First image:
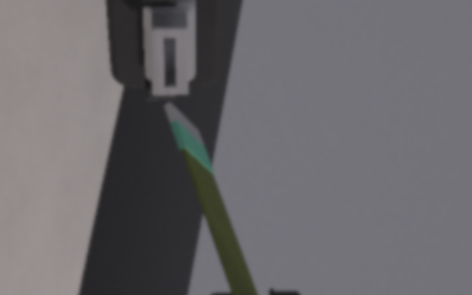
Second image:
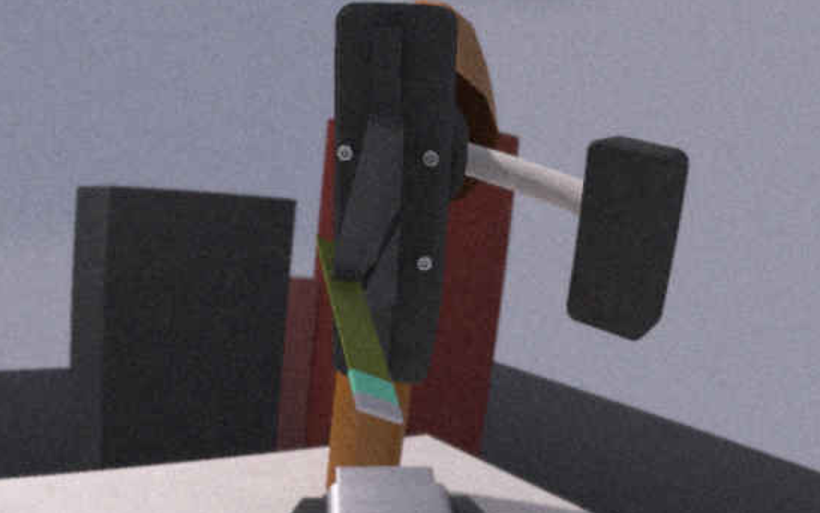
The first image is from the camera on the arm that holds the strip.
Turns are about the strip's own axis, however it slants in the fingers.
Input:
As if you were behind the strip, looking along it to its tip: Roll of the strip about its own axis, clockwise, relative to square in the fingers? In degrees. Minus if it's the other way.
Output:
-30
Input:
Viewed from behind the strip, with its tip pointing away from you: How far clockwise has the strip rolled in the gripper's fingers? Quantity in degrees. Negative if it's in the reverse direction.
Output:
-30
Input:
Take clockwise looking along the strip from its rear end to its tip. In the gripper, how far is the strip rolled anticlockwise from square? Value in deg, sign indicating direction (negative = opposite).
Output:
30
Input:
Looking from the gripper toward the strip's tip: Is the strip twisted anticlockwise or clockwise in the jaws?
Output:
anticlockwise
